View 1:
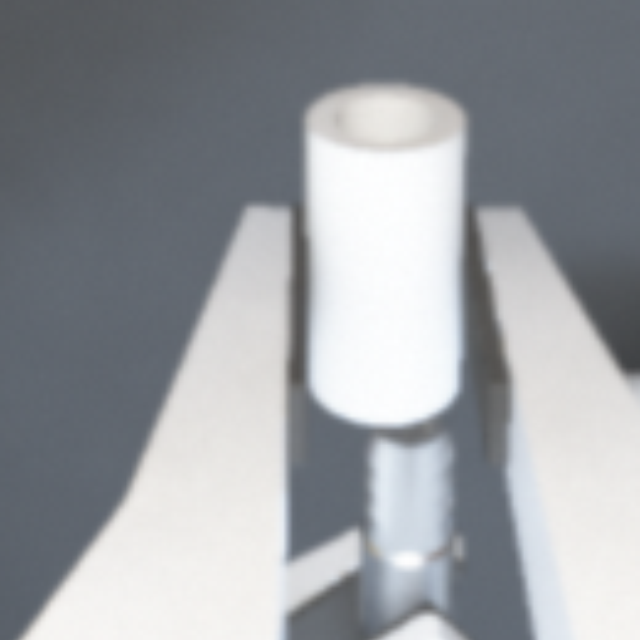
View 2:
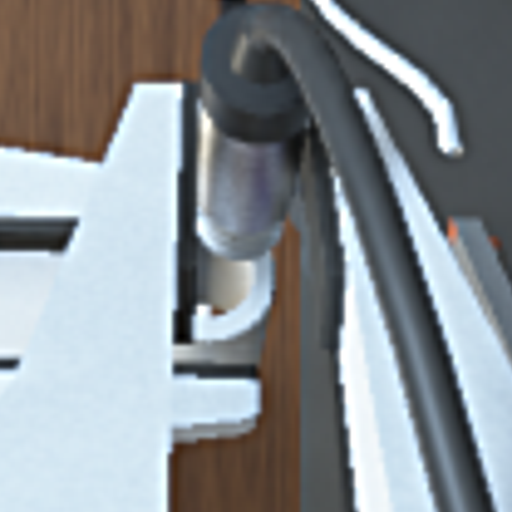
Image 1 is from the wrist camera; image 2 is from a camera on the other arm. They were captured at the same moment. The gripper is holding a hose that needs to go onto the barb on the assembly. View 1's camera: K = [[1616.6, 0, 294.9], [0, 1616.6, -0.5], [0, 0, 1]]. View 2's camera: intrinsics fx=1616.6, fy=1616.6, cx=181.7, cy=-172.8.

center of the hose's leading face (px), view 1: (384, 379)
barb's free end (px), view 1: (409, 425)
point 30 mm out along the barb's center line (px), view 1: (410, 186)
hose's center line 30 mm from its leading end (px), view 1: (385, 128)
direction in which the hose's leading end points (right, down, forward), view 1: [0.02, 0.93, 0.37]
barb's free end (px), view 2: (239, 228)
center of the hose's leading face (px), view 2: (210, 273)
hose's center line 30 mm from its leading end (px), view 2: (204, 341)
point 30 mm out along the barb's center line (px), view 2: (229, 303)
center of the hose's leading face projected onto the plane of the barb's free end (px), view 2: (212, 251)
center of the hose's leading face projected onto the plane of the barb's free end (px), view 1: (384, 443)

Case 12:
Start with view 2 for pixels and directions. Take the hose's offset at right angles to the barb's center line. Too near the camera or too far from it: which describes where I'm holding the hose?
Too near the camera.

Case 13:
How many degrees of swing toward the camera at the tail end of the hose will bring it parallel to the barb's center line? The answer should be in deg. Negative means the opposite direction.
0

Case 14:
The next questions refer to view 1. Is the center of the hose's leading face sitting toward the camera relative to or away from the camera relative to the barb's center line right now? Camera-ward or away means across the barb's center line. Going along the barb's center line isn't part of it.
toward

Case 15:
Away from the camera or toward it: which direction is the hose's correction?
Away from the camera.
